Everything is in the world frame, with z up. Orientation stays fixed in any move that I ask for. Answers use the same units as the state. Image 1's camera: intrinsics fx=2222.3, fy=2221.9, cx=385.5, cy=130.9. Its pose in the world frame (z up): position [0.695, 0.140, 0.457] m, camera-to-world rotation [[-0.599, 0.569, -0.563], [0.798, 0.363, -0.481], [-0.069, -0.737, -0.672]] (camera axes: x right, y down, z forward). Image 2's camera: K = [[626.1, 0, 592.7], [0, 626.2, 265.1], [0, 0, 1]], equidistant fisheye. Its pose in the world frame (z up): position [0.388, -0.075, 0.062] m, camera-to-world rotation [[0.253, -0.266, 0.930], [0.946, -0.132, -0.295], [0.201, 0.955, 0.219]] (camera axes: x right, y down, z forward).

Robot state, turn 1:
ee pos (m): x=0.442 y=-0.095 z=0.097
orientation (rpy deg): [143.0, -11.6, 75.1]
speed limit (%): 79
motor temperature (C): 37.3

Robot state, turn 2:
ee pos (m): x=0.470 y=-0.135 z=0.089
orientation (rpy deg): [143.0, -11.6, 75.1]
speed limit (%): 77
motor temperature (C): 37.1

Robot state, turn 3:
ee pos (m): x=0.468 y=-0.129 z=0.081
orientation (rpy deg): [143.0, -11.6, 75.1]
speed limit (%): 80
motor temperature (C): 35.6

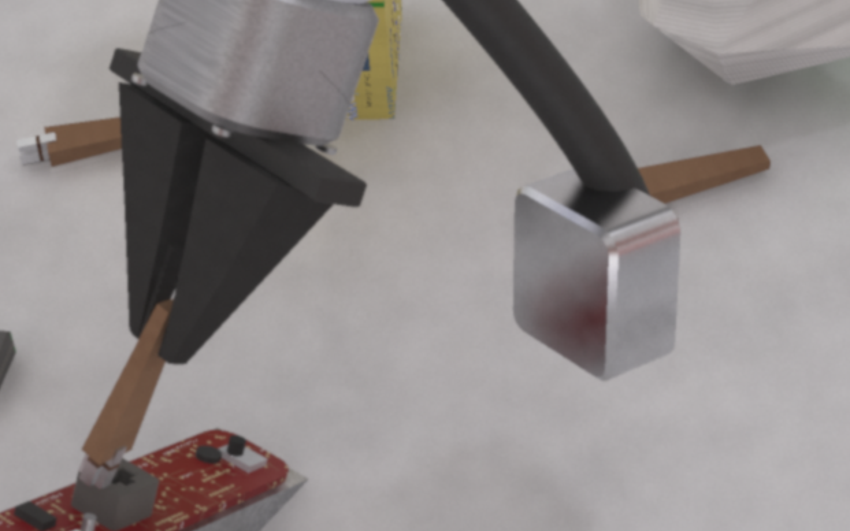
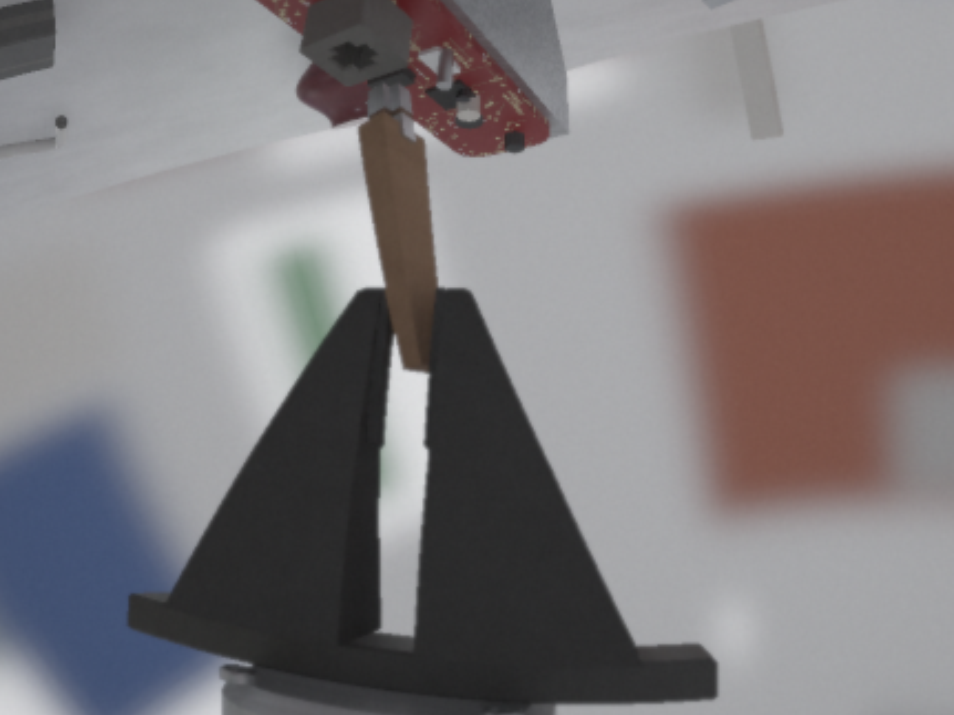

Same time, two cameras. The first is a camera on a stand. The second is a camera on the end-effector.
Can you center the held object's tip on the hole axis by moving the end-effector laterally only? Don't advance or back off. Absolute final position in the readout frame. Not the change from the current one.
x=0.459 y=-0.129 z=0.076
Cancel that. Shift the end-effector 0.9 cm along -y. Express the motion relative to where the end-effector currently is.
x=0.000 y=-0.009 z=0.000
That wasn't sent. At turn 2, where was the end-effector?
x=0.470 y=-0.135 z=0.089
